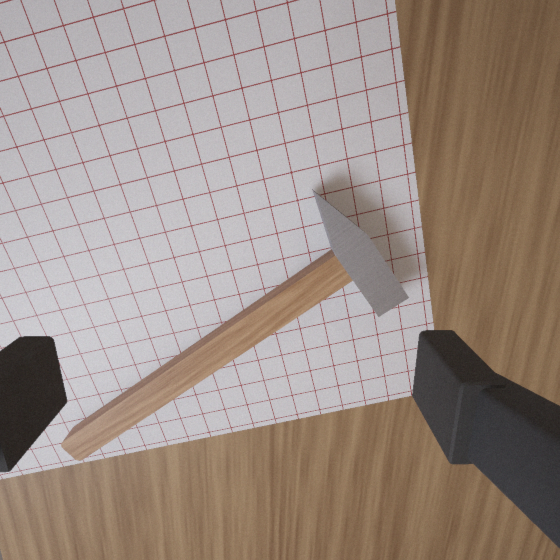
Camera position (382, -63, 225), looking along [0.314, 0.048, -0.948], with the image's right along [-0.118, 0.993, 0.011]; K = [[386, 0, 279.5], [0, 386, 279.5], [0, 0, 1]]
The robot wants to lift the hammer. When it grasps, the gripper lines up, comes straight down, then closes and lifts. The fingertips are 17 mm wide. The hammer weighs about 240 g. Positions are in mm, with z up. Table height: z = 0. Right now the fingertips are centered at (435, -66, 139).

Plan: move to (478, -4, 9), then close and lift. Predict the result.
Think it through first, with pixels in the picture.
Open fingertips: (280, 327) and (425, 325)
Their height above the table: 9 mm
Way in: a finger hits the hammer at (266, 337).
Answer: A finger hits the hammer on the way in.

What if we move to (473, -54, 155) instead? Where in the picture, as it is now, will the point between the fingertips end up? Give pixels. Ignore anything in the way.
(267, 541)

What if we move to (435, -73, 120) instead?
(221, 331)
